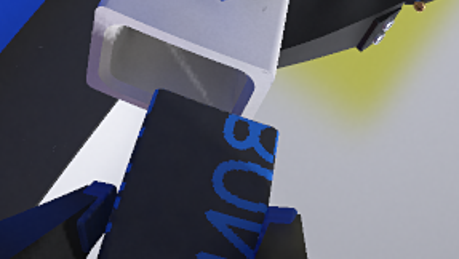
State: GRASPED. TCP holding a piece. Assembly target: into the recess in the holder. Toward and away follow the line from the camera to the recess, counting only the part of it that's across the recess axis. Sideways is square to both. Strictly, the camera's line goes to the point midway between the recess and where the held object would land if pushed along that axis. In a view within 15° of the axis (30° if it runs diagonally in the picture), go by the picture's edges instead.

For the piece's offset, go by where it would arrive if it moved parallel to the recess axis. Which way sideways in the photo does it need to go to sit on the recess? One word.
left

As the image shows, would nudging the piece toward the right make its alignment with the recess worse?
Yes

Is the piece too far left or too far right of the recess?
right

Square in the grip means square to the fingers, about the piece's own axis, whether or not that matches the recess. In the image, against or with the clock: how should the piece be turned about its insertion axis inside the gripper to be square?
against the clock

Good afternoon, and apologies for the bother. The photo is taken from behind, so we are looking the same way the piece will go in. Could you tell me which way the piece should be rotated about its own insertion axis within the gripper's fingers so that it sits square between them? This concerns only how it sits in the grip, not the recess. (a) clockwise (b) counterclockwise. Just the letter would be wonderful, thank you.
b

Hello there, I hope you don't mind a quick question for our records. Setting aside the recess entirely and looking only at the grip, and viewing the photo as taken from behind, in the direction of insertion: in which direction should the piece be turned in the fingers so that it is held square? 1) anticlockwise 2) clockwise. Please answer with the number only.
1

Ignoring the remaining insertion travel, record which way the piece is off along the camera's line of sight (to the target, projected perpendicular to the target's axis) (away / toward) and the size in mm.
Away, 2.3 mm
